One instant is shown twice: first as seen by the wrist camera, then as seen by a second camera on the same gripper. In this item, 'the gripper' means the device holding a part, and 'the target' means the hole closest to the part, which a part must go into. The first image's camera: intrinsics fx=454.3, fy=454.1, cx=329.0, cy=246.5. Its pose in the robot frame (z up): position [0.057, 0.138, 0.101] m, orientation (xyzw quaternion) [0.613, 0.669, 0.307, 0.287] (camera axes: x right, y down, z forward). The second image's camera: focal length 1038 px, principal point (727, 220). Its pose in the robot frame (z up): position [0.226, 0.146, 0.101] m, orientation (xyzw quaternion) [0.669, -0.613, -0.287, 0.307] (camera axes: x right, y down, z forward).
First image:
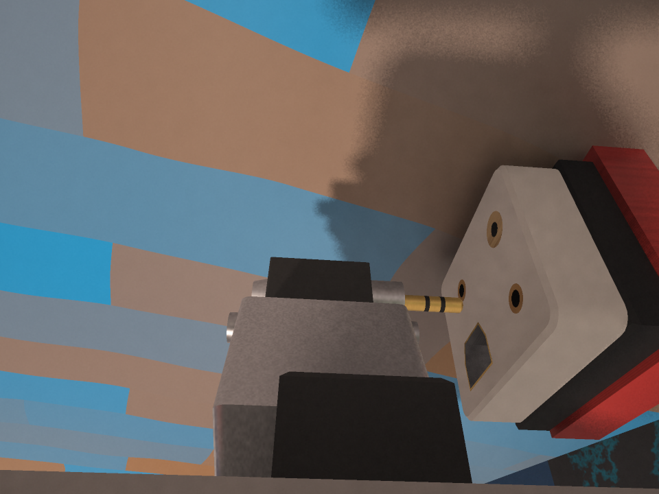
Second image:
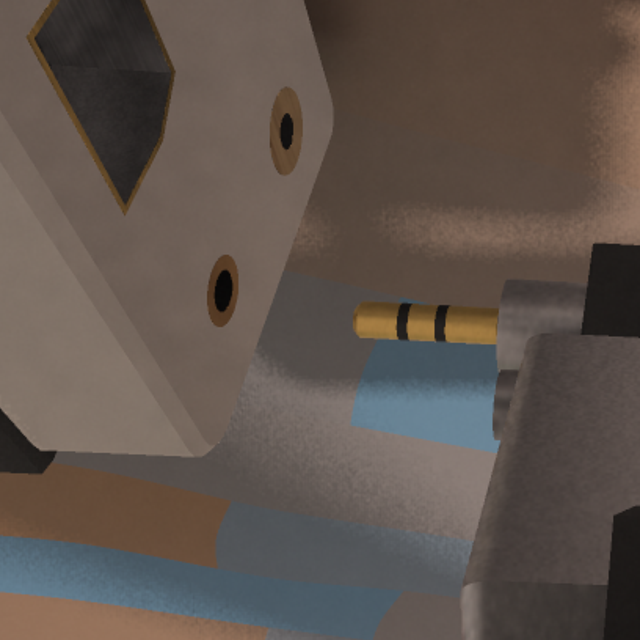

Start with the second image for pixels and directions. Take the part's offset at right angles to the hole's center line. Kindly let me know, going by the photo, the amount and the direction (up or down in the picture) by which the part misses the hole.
Down, 2 mm
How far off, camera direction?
2 mm too close to the camera.
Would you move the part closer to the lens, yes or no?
No
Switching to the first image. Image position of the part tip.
(461, 305)
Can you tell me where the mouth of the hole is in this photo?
(515, 298)
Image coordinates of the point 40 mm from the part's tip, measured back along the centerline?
(284, 296)
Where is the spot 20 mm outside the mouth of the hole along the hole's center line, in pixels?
(430, 293)
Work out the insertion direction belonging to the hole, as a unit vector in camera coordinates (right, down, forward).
[1.00, 0.06, 0.06]
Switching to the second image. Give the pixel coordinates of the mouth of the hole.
(223, 290)
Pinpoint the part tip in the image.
(356, 319)
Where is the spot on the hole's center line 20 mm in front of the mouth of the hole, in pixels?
(433, 302)
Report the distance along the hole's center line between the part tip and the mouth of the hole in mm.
13 mm
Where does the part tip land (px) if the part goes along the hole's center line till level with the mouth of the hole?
(213, 311)
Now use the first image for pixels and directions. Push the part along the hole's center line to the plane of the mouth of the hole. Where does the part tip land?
(518, 308)
